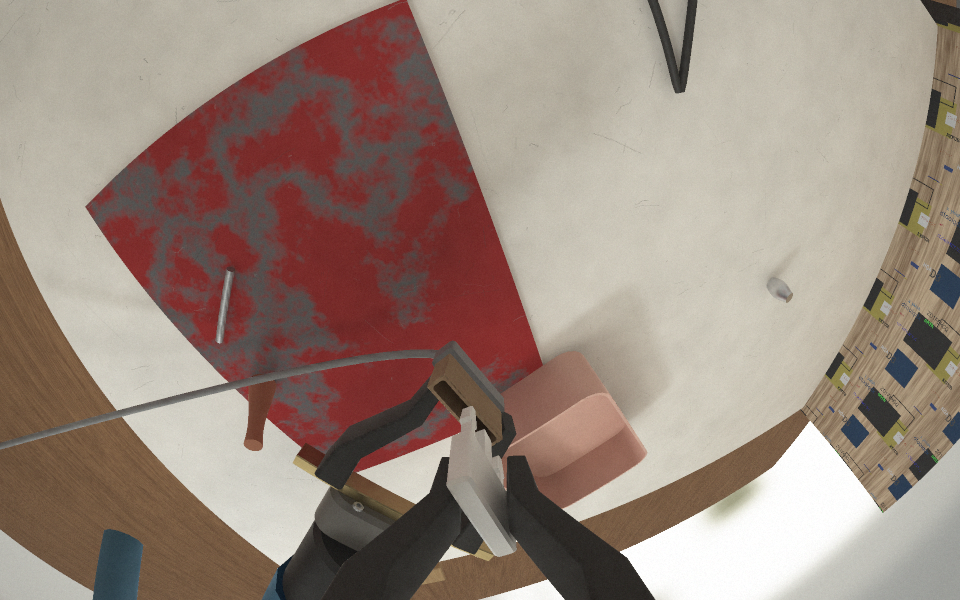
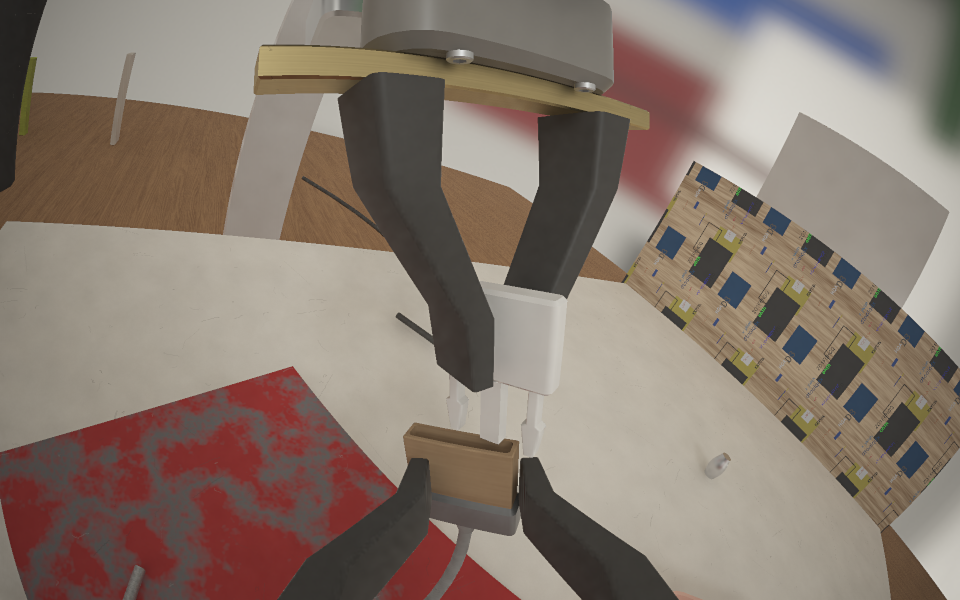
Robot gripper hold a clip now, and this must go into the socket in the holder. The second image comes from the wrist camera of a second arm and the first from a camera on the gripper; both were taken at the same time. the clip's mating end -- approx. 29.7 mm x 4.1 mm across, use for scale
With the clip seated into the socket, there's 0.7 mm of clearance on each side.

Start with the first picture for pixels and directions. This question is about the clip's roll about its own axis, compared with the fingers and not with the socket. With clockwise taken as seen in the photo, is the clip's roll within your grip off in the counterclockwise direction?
Yes
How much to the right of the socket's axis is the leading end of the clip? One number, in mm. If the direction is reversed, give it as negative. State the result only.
6.8
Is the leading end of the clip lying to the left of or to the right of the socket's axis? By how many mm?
6.8 mm right
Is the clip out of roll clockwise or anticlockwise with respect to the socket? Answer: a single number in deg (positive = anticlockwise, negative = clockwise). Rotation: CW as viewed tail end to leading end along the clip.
-14
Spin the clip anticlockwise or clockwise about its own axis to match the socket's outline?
anticlockwise
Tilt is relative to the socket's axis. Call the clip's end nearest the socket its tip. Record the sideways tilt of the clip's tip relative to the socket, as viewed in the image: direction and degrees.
Left, 2°
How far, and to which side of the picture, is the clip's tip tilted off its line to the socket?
2° to the left
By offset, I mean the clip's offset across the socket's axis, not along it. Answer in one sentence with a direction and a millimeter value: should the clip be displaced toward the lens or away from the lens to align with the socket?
It should be displaced 7.4 mm toward the lens.
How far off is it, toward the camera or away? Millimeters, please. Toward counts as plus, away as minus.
-7.4 mm
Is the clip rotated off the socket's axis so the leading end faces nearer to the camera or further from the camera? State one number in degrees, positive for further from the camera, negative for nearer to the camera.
-1
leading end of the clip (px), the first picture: (482, 436)
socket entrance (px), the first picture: (465, 414)
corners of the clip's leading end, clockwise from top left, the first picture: (461, 409), (472, 405), (502, 460), (492, 464)
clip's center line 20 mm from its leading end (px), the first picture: (483, 469)
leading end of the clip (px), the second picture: (492, 438)
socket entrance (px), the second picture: (459, 438)
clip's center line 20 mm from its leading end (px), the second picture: (494, 377)
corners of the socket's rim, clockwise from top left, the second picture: (415, 424), (514, 441), (509, 453), (408, 434)
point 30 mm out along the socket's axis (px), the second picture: (454, 346)
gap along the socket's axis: 2.3 mm
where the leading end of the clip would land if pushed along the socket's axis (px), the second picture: (492, 444)
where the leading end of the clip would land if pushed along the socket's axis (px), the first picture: (482, 433)
